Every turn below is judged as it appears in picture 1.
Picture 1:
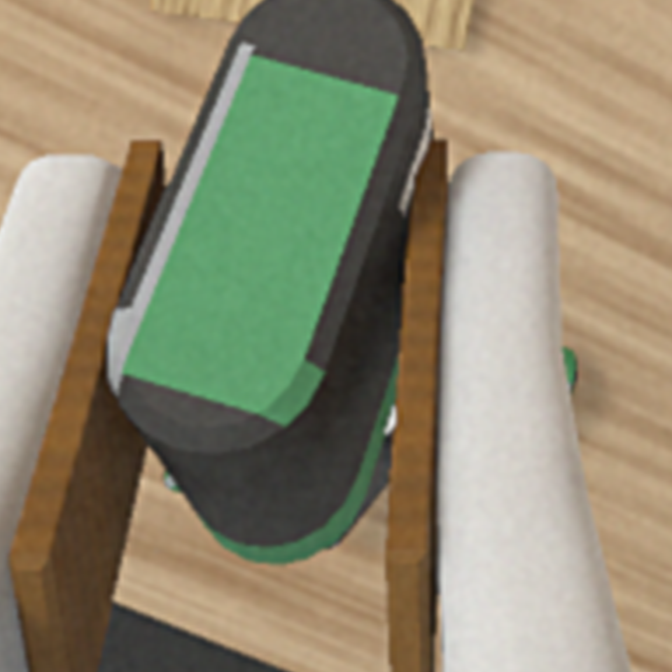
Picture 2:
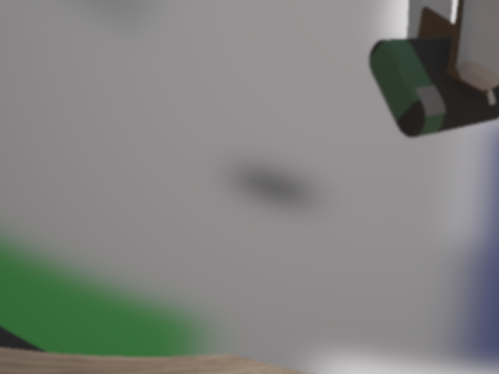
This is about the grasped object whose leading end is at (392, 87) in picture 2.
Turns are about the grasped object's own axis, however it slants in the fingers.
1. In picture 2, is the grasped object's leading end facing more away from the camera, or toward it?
toward

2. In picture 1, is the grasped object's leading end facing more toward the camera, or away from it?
away

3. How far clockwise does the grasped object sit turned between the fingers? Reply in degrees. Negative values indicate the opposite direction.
+17

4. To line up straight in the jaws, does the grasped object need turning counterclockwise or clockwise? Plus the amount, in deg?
counterclockwise, 17 degrees
